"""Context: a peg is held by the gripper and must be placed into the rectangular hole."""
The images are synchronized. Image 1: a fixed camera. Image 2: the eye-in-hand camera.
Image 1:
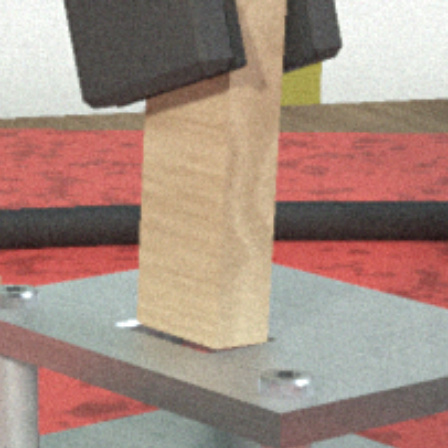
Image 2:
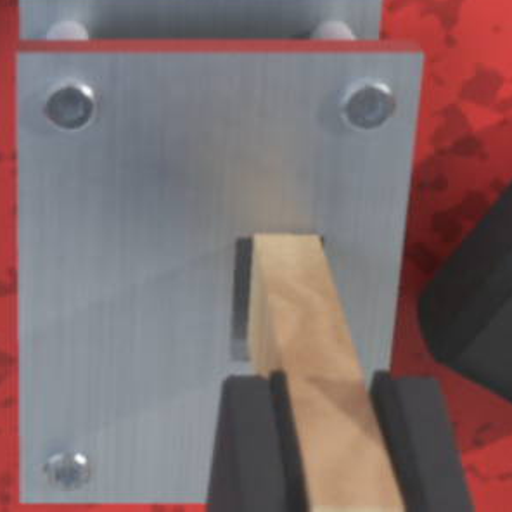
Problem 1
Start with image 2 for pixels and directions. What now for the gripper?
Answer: Swing the peg's rear end 2° right, pivoting on its tip. Move the peg 1.1 mm left and 1.4 mm farther from the camera. Then guide it straight in.
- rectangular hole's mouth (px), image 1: [195, 331]
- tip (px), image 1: [201, 332]
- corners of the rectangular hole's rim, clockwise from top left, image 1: [119, 324], [182, 312], [273, 339], [208, 352]
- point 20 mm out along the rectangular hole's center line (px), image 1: [196, 144]
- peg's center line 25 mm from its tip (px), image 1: [212, 93]
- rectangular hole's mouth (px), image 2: [275, 300]
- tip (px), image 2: [282, 288]
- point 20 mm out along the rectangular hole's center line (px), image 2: [309, 412]
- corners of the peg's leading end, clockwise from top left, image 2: [254, 234], [318, 235], [309, 342], [247, 340]
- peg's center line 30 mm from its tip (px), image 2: [324, 466]
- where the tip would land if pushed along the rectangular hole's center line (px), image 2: [281, 287]
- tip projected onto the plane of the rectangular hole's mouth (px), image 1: [201, 335]
